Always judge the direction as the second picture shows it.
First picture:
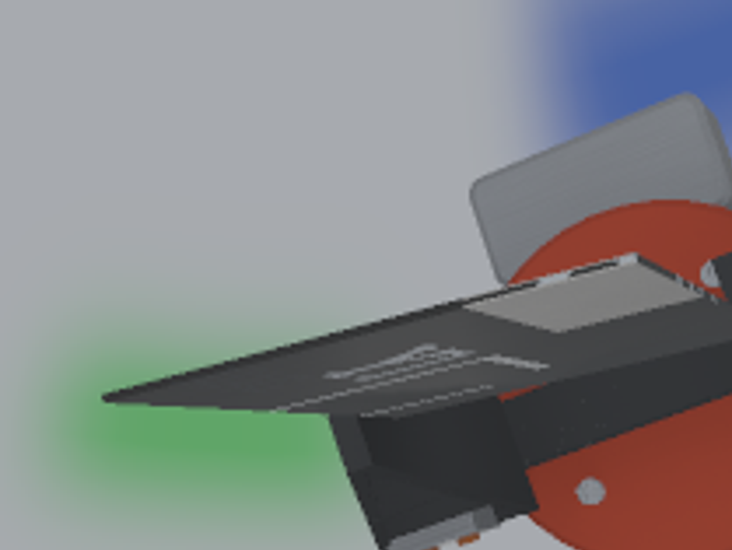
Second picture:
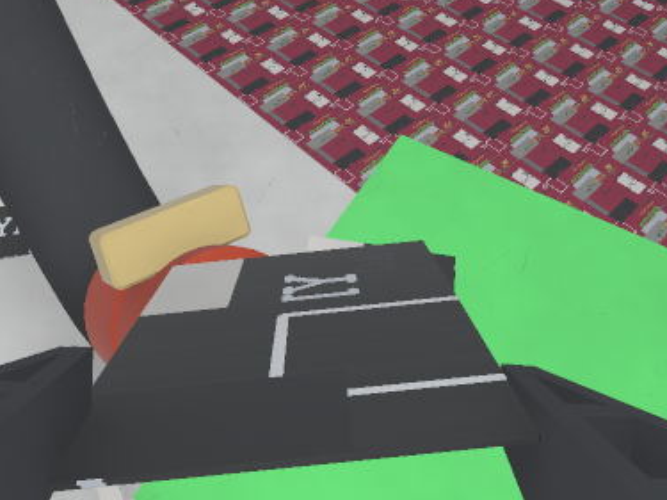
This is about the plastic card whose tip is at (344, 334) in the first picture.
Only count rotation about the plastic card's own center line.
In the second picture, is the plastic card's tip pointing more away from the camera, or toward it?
away
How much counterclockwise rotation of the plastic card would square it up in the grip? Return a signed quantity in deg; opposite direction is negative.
-8.4
